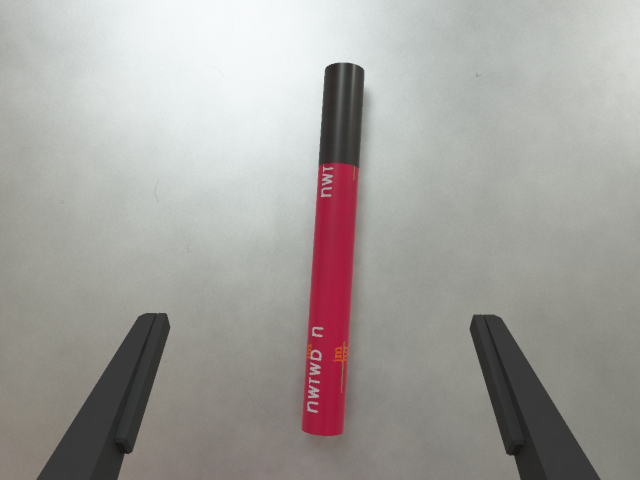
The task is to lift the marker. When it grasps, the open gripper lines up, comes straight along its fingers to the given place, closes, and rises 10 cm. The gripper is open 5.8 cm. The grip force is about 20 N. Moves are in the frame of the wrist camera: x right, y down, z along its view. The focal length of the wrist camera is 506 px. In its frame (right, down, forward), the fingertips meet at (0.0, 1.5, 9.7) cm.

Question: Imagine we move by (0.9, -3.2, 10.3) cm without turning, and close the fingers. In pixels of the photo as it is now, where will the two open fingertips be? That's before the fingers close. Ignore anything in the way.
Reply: (270, 197) and (417, 198)

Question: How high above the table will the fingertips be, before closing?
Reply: 0.7 cm

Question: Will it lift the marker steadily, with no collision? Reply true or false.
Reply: true
